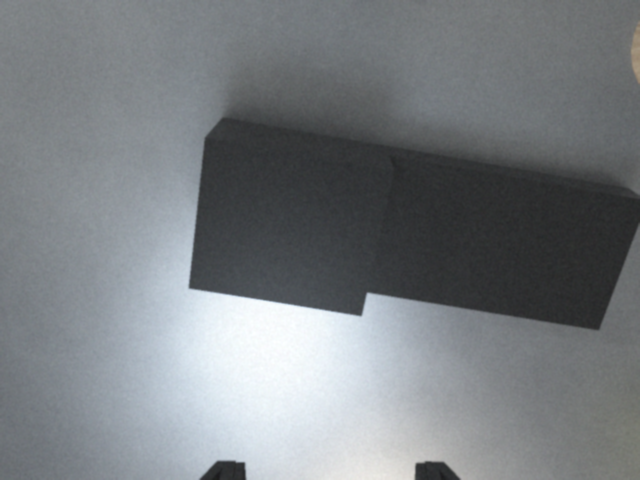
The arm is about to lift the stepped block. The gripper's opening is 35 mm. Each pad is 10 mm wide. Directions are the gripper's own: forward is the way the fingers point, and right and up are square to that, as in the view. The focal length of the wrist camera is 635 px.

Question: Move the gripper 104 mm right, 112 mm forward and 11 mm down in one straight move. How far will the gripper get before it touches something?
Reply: All the way
